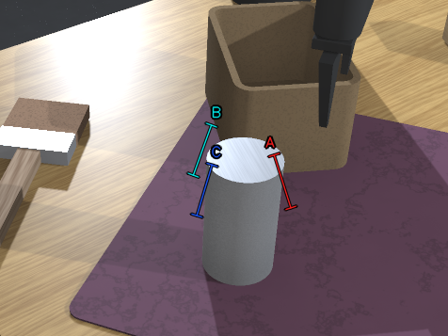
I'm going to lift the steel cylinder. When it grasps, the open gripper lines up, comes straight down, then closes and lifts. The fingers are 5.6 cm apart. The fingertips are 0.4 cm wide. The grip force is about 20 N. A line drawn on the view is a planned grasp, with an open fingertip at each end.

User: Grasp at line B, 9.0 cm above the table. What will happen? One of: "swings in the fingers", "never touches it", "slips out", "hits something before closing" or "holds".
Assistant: never touches it
